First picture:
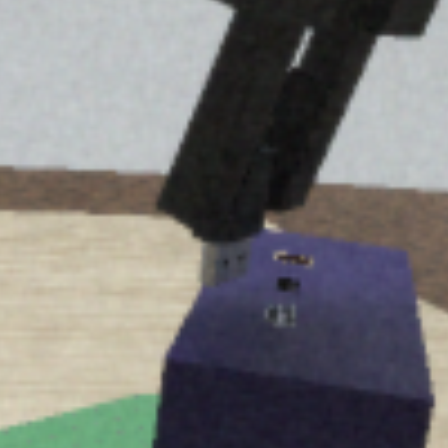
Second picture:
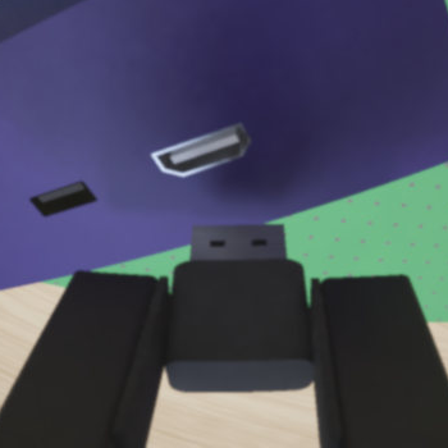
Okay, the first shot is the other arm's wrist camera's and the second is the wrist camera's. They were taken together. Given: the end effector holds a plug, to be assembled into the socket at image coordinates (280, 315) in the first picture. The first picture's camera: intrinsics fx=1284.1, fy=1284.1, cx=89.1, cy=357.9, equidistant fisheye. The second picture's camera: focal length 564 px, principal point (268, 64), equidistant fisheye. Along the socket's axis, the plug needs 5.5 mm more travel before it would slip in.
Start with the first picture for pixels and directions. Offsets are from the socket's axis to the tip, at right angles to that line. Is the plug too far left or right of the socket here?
left
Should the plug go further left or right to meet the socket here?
right
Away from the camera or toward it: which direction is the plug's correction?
Toward the camera.
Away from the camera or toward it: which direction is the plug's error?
Away from the camera.
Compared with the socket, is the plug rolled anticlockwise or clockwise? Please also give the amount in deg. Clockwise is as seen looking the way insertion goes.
24 degrees clockwise
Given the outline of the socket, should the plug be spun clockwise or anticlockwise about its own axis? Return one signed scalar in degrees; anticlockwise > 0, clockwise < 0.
24
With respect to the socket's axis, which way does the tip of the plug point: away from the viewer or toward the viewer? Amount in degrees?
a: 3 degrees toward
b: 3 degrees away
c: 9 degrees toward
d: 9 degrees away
b
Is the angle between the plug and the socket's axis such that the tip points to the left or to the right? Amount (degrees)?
1 degree left
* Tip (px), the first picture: (220, 278)
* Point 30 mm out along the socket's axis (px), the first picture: (302, 165)
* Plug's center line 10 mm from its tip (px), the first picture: (227, 229)
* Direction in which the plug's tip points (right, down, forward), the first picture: [-0.11, 0.93, 0.36]
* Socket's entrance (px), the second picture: (203, 152)
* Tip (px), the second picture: (238, 234)
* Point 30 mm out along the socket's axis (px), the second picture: (180, 317)
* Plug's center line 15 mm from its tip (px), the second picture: (239, 309)
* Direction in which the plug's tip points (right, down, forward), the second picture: [-0.04, -0.45, 0.89]
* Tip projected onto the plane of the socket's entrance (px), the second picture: (240, 209)
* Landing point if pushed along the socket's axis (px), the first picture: (216, 305)
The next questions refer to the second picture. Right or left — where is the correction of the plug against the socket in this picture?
Left
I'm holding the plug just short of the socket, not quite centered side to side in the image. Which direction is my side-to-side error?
Rightward.
